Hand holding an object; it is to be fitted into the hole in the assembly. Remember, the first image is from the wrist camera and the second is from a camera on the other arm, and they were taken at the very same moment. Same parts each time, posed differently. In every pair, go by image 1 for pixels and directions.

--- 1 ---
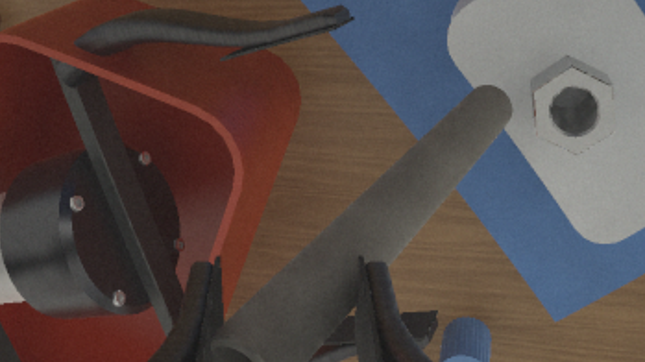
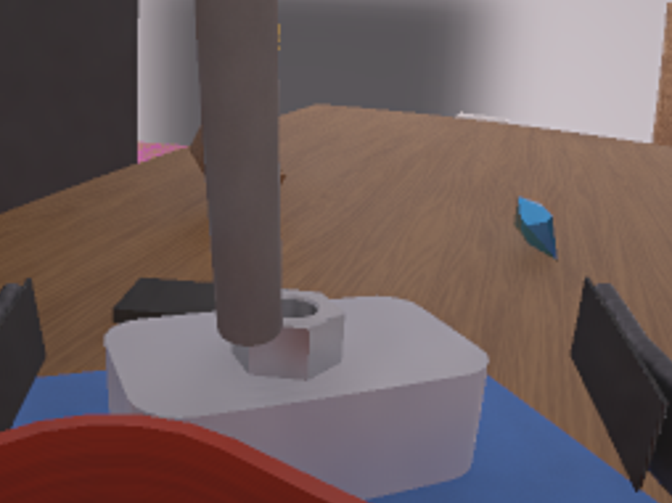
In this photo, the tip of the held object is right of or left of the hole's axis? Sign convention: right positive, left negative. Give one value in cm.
-2.3

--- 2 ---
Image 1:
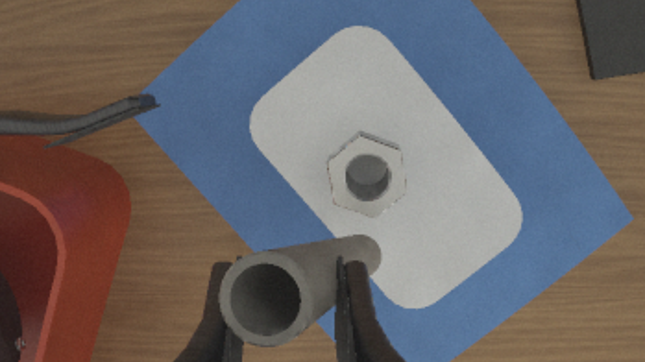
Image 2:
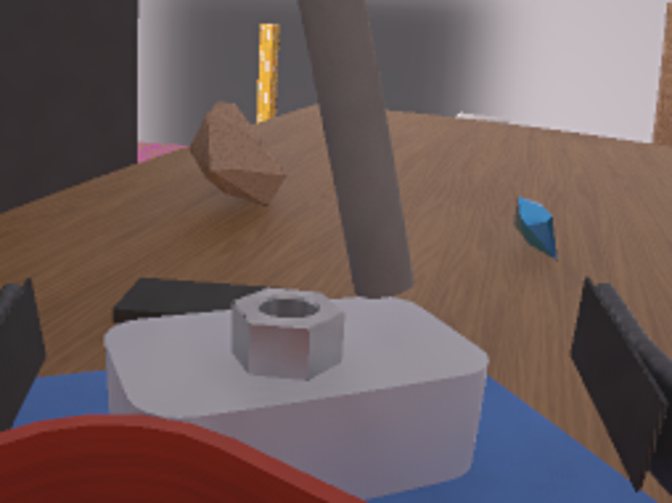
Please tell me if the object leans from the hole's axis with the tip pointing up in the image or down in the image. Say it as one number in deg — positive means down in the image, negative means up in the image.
+13
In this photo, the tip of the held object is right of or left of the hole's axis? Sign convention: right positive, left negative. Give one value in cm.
-0.2
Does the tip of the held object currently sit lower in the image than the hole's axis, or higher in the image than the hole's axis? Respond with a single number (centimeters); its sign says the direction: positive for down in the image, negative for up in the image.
+2.2
